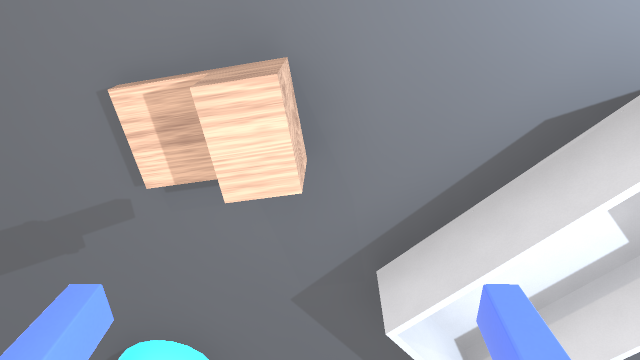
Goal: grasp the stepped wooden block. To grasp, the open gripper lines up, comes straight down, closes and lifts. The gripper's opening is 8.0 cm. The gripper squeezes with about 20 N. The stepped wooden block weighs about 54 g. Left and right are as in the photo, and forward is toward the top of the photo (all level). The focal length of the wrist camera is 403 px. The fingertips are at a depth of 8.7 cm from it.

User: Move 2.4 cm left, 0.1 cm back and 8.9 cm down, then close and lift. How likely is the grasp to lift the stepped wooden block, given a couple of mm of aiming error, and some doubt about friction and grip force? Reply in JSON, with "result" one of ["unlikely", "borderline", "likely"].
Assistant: {"result": "borderline"}
